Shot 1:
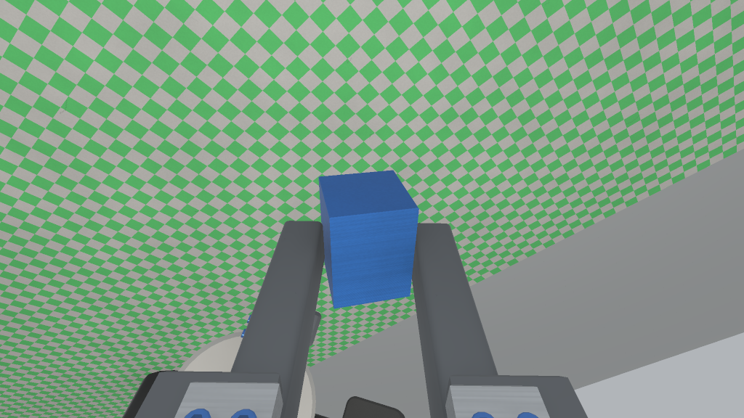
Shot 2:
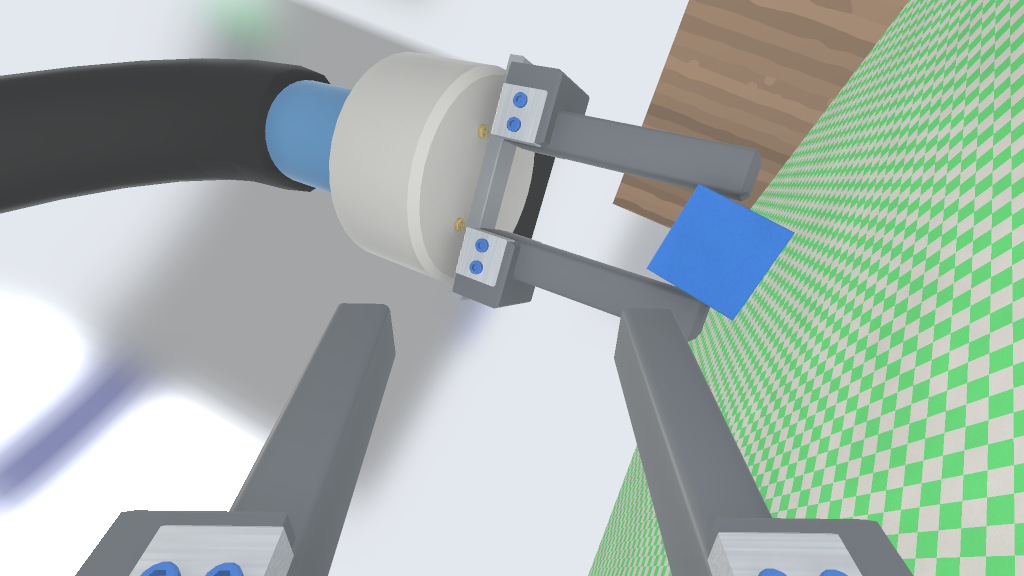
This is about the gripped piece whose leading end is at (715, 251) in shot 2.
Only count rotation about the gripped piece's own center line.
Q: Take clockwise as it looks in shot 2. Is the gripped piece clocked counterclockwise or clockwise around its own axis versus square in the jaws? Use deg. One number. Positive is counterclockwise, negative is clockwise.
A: -14
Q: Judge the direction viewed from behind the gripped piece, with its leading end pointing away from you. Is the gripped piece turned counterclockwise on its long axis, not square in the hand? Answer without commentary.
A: Yes
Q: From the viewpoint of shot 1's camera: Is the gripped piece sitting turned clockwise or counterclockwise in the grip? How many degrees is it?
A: 14 degrees counterclockwise
